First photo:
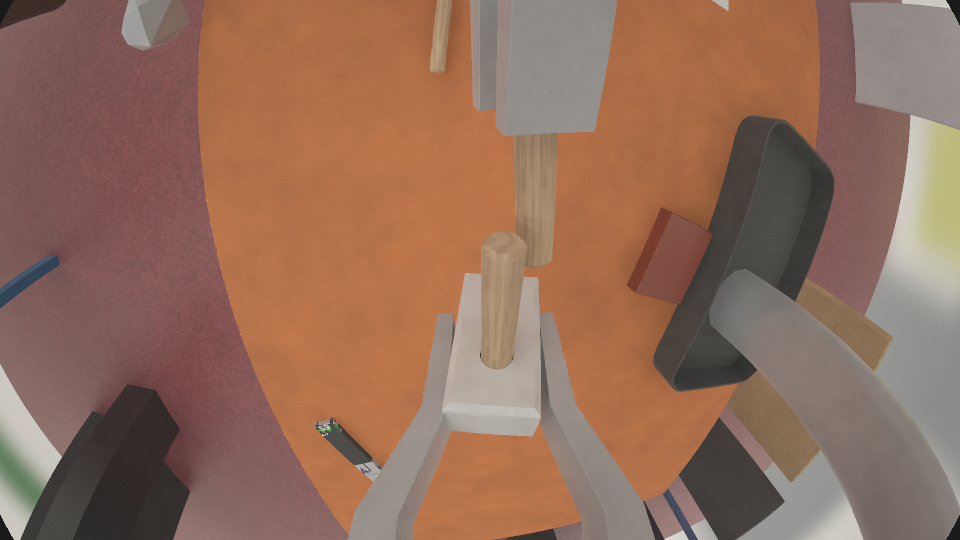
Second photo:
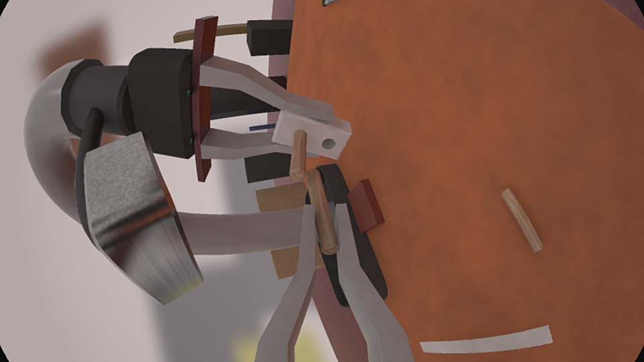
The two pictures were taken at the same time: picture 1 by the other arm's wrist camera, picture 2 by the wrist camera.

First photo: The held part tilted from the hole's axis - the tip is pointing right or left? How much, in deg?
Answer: 5 degrees right
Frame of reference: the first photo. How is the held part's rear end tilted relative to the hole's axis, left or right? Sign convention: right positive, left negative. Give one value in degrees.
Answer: -5
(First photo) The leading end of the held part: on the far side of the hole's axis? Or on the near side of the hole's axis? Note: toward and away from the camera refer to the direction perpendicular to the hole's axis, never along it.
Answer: near side
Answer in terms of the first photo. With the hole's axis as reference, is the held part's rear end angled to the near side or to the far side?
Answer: far side
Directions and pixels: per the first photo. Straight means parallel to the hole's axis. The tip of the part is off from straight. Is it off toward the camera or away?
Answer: toward
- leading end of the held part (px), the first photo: (533,259)
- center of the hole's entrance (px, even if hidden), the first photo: (500,298)
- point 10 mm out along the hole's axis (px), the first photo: (502,273)
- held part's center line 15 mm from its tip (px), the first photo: (535,195)
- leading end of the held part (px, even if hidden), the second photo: (312,173)
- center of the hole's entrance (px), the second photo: (328,144)
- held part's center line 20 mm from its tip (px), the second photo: (318,199)
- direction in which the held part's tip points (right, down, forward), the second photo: [-0.18, -0.67, 0.72]
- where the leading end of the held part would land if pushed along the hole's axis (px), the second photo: (312,148)
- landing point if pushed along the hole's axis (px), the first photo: (523,324)
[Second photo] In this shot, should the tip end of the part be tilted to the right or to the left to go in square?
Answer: It should be tilted to the right.
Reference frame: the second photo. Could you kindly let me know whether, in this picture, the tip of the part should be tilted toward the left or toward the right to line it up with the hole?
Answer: The tip should be tilted toward the right.
